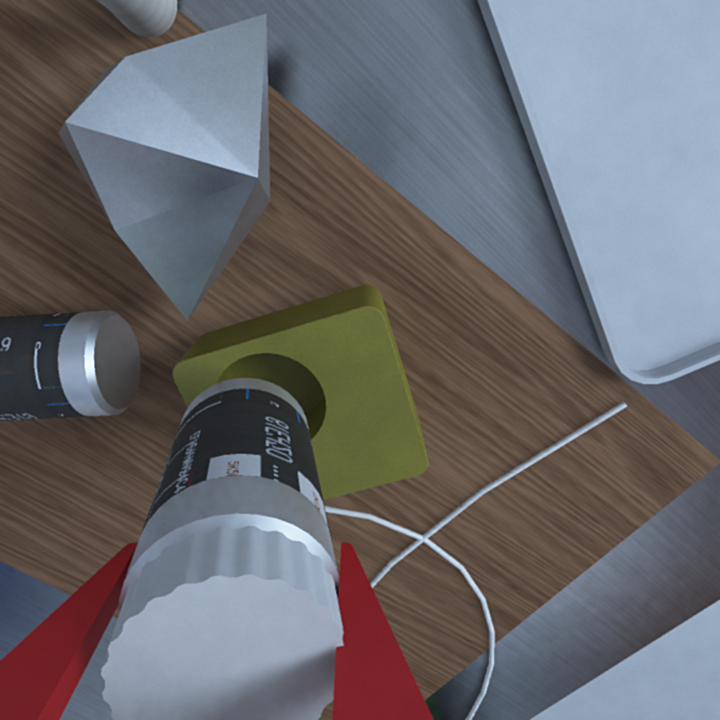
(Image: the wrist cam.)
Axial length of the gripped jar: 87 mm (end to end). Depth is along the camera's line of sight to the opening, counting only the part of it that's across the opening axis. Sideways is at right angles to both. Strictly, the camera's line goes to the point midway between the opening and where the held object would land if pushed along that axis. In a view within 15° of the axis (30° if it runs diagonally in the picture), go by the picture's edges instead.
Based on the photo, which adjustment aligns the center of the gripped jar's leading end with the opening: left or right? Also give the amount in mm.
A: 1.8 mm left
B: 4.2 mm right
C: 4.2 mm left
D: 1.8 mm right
B

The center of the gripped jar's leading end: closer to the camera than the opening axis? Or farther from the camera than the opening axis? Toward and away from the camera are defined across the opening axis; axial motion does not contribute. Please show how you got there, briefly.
Leading end at [245, 434], opening at [269, 405]
Gap along the axis ≈ 28.3 mm
Pushed straight in, it lands at [261, 394]
Its miss has a component of 7.4 px closer to the camera
Scale that way ≈ 2.36 px/mm
Offset = 7.4 / 2.36 = 3.1 mm
Answer: Closer

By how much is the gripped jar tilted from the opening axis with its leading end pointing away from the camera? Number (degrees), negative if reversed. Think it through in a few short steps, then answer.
Leading end at [245, 434]
50 mm back along its center line: [239, 530]
If it were straight, that would be at [200, 548]
The difference has a component of 25.5 px closer to the camera
At about 3.41 px/mm, that's 25.5 / 3.41 = 7.5 mm
Its tail end leans asin(7.5 / 50) = 9° that way, so its leading end points farther from the camera
Answer: 9

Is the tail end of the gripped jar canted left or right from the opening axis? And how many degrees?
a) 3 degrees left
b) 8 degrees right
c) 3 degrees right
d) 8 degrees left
b
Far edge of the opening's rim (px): [252, 450]
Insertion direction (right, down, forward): [0.00, -0.39, 0.92]
